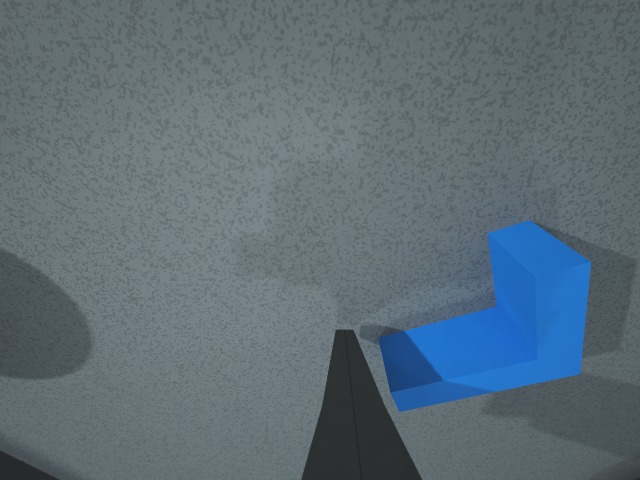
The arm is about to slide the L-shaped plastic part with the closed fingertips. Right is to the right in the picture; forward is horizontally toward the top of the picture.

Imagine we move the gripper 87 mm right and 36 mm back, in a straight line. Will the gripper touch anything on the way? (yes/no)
yes

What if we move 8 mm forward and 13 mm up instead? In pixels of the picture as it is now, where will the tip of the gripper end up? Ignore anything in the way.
(347, 345)
